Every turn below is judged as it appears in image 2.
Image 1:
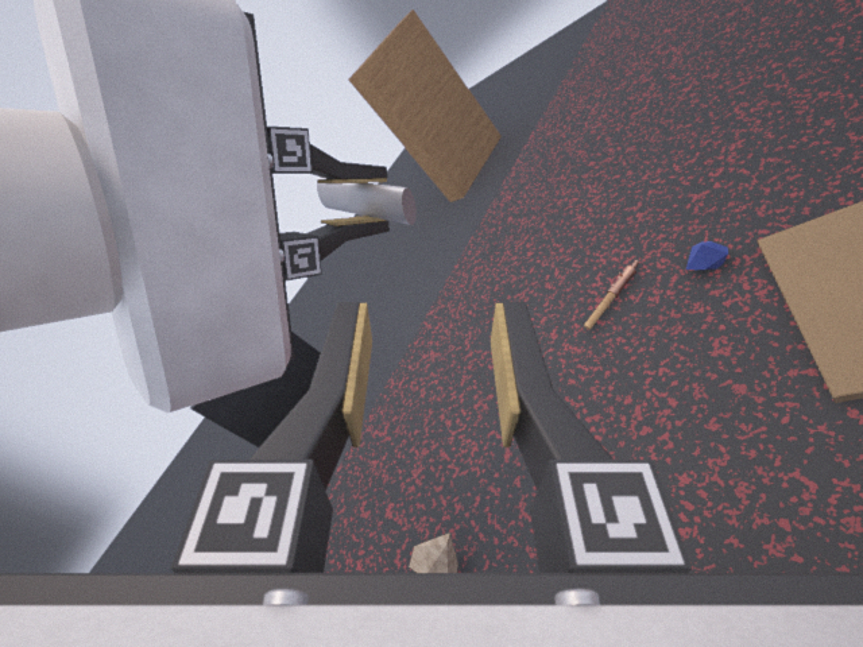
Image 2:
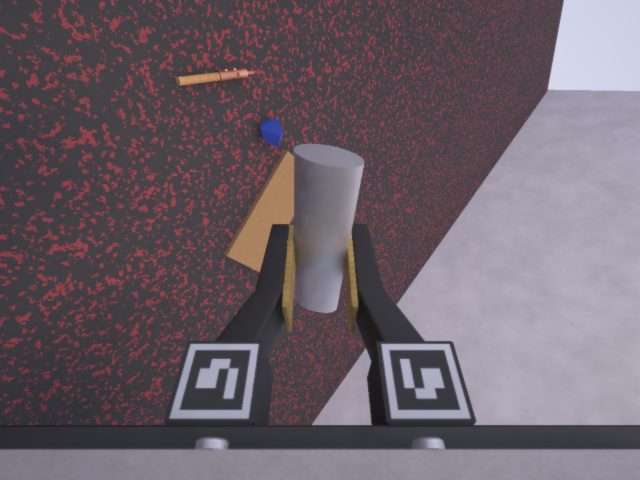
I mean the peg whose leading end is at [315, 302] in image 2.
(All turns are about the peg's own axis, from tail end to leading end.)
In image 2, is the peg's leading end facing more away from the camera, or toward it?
Away

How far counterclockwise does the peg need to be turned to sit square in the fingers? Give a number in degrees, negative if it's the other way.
16
